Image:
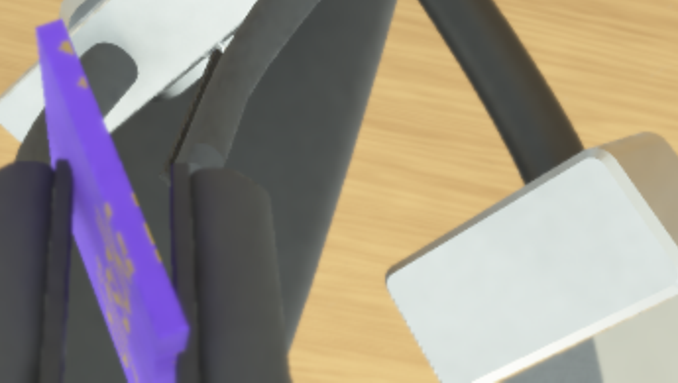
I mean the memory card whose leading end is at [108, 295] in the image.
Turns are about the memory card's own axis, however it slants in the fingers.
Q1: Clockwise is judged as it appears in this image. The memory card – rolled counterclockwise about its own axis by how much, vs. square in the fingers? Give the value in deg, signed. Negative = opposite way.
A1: 22
